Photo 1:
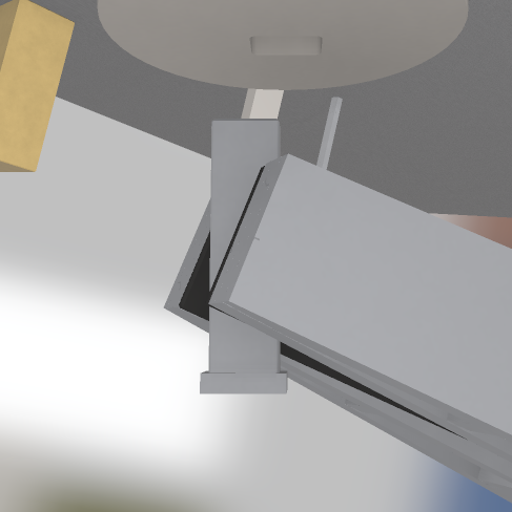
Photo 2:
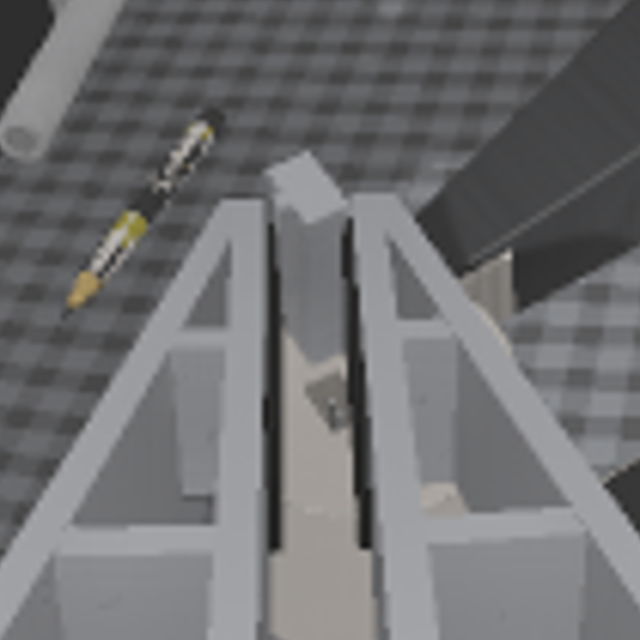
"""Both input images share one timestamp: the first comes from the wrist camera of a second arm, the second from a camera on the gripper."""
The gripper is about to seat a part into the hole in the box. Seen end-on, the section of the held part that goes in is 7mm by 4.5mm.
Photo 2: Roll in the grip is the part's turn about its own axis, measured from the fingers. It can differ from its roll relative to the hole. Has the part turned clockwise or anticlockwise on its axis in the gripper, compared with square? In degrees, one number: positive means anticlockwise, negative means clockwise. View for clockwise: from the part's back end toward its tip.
+28

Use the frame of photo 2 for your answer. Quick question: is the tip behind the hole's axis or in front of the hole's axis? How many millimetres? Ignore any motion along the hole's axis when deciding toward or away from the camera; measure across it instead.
Behind, 3.5 mm

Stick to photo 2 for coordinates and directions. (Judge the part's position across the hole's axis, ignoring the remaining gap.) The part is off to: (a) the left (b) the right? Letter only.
a

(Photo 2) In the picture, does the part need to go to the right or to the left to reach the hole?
It needs to go to the right.

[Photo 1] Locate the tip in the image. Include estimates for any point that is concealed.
(246, 124)

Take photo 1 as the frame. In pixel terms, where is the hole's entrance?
(286, 45)

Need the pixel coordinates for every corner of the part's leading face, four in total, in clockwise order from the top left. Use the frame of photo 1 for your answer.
(211, 117), (279, 117), (280, 129), (216, 130)

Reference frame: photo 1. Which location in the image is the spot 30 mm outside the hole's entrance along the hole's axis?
(285, 328)

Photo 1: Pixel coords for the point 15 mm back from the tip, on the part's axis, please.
(245, 265)

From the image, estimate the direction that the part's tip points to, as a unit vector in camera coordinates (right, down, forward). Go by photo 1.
[0.00, -0.99, 0.10]

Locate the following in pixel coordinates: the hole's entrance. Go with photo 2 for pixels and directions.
(335, 401)

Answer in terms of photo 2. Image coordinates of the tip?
(313, 338)

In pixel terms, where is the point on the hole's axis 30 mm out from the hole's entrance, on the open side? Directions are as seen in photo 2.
(332, 250)

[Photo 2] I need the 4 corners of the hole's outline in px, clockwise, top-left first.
(300, 387), (338, 369), (371, 415), (332, 433)

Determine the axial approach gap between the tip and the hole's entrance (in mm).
8.4 mm

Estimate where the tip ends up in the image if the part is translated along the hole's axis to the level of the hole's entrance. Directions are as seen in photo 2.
(315, 377)

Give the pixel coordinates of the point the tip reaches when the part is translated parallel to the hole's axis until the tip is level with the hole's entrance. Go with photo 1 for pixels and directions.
(247, 47)

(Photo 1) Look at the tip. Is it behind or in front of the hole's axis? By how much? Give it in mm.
Behind, 0.6 mm

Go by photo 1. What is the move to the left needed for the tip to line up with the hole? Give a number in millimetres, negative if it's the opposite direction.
-4.1
